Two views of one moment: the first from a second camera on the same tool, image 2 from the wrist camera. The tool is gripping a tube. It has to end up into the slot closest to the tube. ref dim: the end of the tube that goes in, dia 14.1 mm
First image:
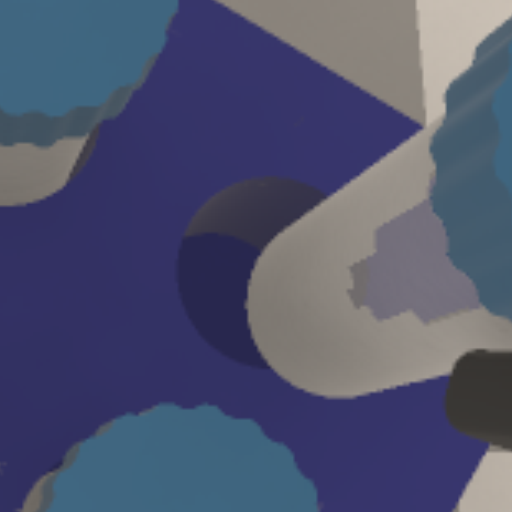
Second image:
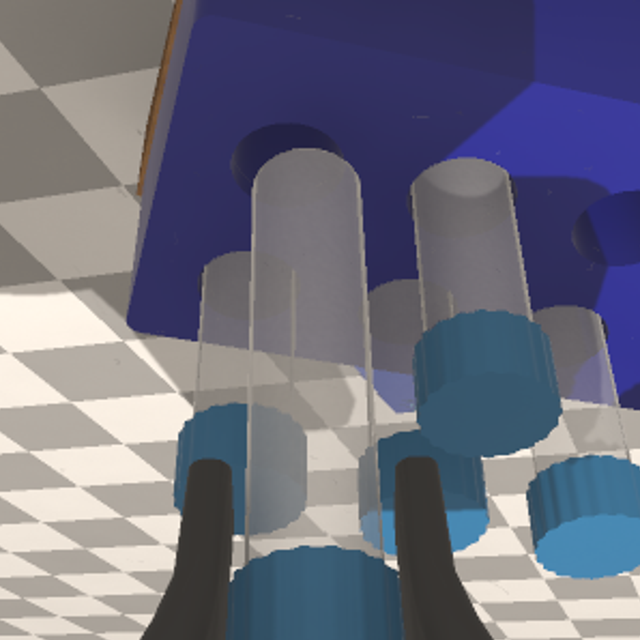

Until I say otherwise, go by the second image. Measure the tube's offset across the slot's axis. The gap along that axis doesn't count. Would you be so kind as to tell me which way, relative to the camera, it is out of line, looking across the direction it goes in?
Toward the camera
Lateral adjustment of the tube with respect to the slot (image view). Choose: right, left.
Left
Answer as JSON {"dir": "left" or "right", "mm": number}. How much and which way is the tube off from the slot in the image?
{"dir": "right", "mm": 3}
